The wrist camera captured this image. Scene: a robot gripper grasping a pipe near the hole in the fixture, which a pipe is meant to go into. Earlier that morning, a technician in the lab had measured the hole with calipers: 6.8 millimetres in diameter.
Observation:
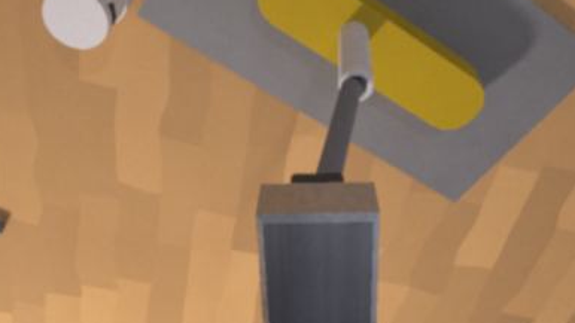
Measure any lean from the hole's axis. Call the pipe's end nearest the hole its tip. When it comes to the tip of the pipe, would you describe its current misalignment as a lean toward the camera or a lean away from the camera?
Away
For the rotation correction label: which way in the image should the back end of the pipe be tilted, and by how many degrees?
Right, 8°
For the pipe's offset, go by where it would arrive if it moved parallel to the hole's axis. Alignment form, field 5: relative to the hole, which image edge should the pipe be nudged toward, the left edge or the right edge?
Right edge
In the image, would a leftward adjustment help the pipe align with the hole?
No
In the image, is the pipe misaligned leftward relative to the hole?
Yes
